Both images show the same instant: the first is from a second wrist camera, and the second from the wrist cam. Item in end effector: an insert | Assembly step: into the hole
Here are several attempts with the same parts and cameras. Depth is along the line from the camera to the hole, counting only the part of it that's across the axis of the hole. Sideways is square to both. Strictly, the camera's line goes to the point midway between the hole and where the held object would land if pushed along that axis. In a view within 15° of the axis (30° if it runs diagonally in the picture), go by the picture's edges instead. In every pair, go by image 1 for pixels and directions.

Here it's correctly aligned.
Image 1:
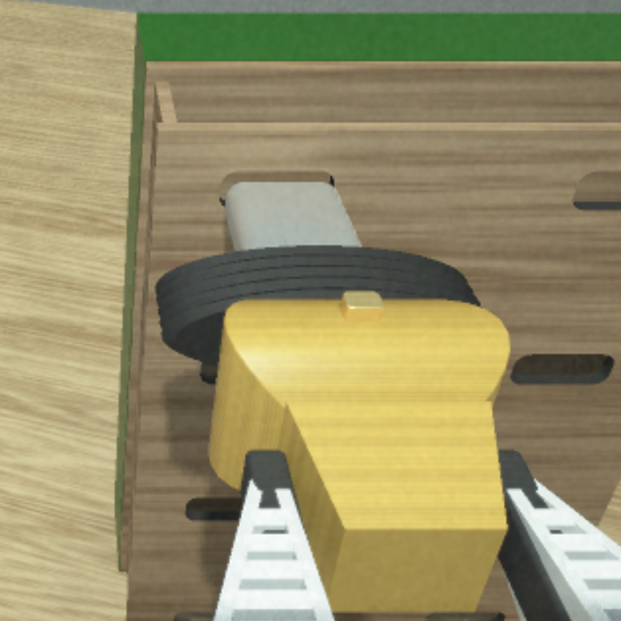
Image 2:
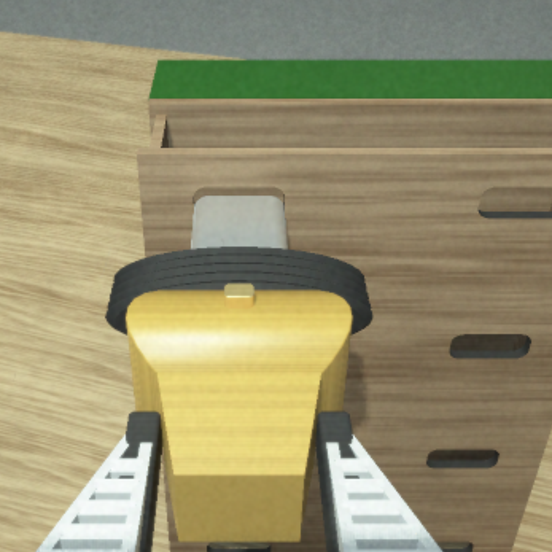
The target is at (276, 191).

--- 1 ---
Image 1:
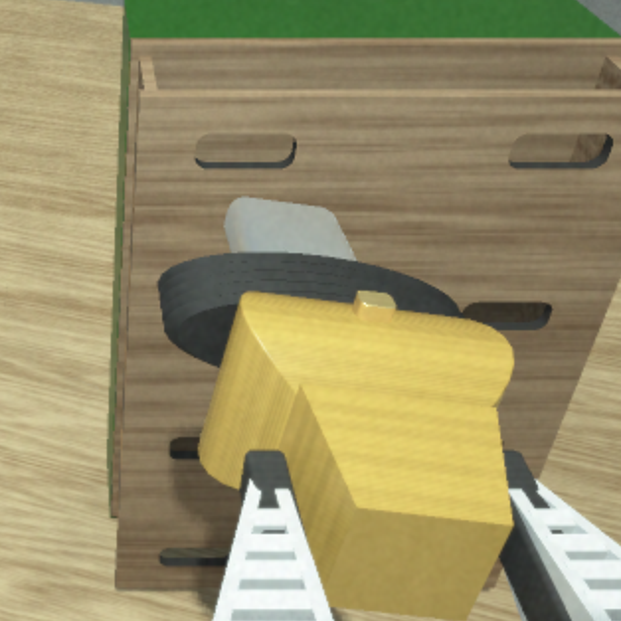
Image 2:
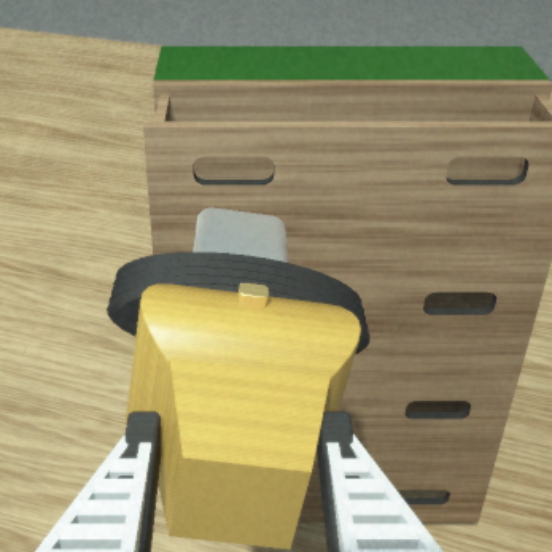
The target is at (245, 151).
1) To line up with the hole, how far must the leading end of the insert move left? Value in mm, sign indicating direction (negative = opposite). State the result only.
2

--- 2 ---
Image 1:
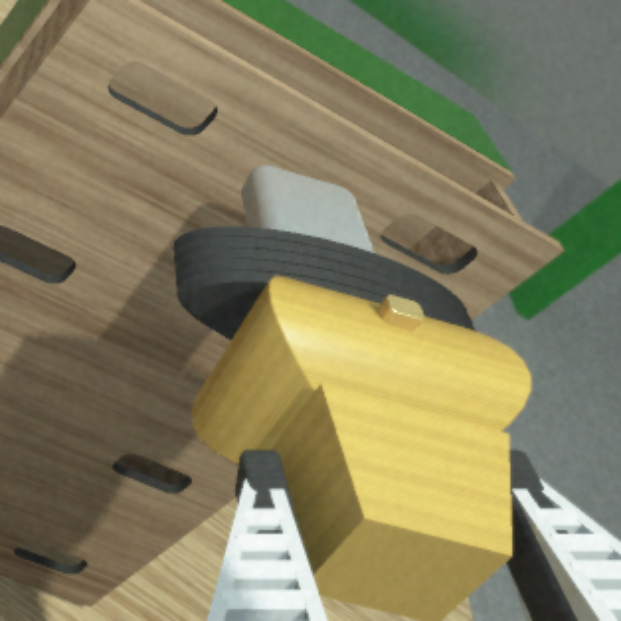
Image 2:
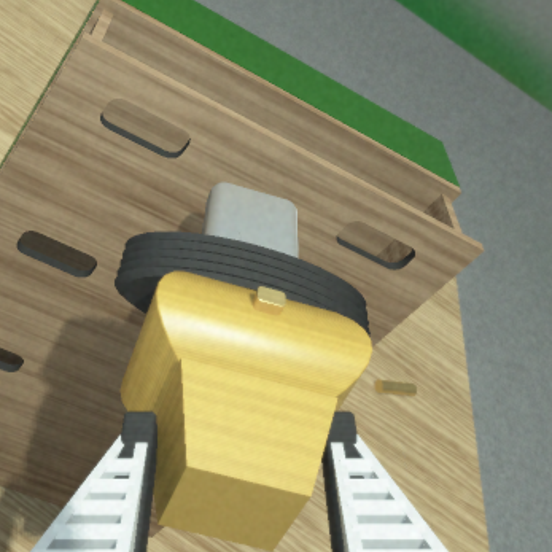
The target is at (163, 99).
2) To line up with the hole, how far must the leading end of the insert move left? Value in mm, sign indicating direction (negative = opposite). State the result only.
22

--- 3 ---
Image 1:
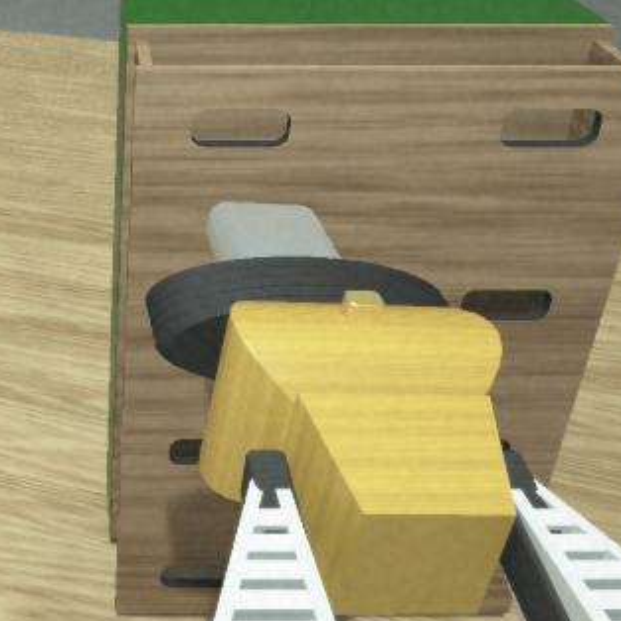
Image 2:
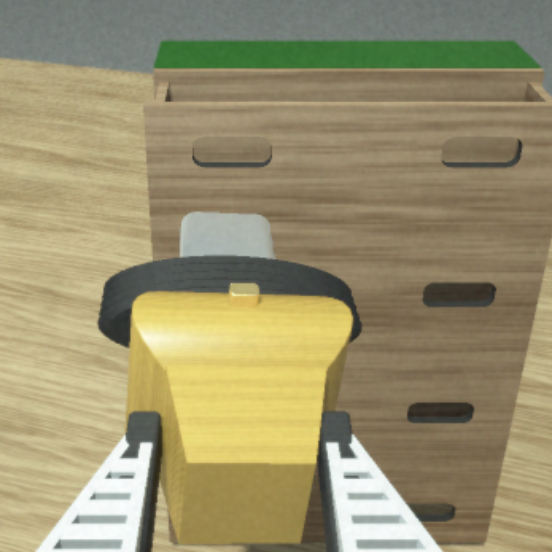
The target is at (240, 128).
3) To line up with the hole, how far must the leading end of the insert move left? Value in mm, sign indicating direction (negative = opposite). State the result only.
-3

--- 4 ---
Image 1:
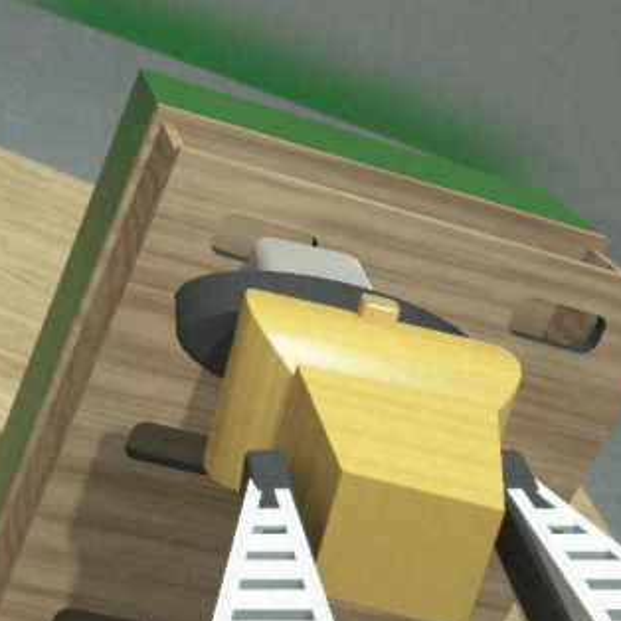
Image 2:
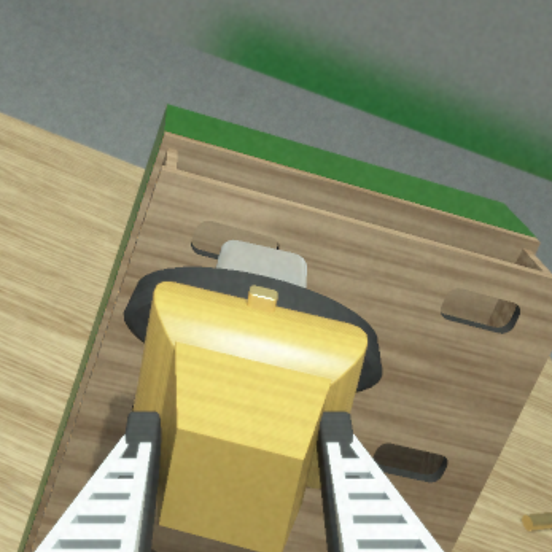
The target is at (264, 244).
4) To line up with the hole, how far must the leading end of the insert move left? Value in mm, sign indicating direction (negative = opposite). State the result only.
5
